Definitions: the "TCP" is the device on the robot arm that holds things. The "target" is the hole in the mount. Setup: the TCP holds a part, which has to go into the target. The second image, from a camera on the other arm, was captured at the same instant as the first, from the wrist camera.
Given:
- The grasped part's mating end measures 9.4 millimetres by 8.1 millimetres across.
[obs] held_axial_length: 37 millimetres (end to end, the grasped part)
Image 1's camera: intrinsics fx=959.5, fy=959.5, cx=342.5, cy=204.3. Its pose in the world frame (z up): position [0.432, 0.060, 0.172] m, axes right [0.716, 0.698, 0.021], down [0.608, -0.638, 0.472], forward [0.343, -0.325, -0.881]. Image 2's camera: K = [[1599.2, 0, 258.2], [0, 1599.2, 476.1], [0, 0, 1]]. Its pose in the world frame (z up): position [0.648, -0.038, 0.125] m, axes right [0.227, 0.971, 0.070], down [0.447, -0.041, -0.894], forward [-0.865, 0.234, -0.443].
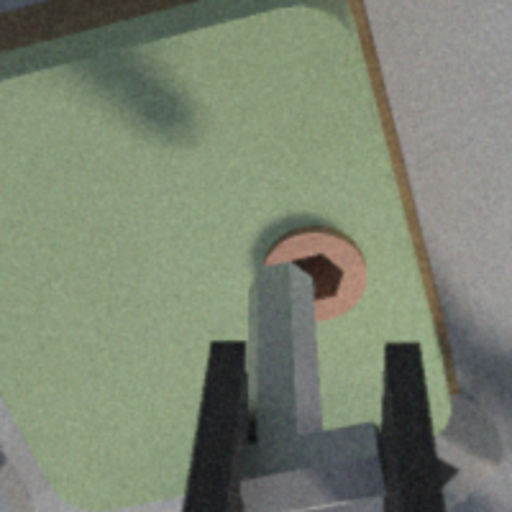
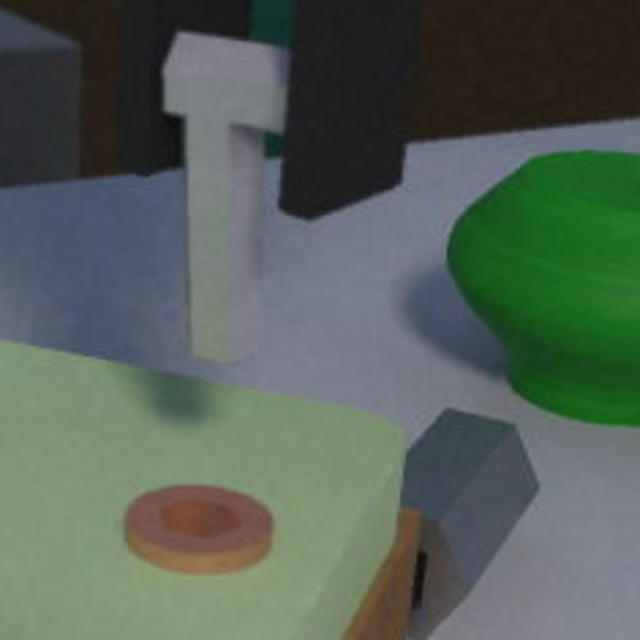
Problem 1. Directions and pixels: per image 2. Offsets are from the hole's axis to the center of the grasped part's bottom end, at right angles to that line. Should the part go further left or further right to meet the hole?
left

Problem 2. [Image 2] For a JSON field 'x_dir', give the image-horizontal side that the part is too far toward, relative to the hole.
right

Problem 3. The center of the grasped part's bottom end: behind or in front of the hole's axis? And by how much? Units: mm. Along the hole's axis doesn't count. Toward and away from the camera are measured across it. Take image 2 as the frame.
behind, 11.2 mm

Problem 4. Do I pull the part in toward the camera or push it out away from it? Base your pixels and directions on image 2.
Pull it in toward the camera, 11.2 mm.

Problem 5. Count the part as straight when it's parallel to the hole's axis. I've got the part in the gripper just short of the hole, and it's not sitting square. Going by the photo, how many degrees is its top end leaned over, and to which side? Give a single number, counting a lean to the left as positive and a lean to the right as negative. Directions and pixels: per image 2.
4°

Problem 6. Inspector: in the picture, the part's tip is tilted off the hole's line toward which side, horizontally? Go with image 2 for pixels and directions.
Right

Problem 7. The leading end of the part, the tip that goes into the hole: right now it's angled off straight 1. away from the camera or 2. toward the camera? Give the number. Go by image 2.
1

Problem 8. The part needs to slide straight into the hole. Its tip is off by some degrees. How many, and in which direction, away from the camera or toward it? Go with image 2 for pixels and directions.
11 degrees, away from the camera.
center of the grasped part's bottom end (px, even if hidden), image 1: [280, 281]
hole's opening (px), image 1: [314, 278]
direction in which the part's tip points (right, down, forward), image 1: [-0.07, -0.64, 0.77]
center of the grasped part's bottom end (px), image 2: [224, 346]
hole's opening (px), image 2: [199, 518]
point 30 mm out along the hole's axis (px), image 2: [214, 268]
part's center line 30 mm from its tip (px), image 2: [221, 104]
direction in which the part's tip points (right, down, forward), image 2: [-0.01, 0.79, 0.61]
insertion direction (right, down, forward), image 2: [-0.07, 0.89, 0.44]
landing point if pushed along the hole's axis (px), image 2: [215, 475]
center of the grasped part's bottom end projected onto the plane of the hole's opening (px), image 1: [284, 224]

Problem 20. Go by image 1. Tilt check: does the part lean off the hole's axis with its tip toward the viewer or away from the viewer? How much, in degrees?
toward, 11 degrees

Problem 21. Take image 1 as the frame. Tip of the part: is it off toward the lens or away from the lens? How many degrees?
Toward the lens, 11°
